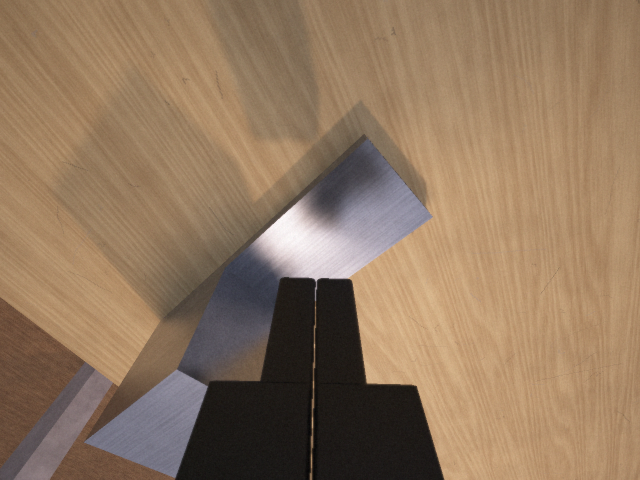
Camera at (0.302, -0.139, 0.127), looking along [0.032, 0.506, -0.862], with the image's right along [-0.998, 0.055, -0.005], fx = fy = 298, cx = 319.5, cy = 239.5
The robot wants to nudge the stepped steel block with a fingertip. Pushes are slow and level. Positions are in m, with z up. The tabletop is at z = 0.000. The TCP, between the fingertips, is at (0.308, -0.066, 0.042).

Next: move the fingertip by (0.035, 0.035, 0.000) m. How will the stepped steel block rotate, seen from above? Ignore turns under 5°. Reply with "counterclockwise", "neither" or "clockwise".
neither

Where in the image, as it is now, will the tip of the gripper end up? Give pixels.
(240, 359)

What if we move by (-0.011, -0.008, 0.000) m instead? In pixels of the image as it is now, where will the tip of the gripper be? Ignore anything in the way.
(344, 275)

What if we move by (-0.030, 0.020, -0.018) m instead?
(386, 298)

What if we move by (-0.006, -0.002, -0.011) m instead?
(330, 270)

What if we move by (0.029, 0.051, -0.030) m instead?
(269, 331)
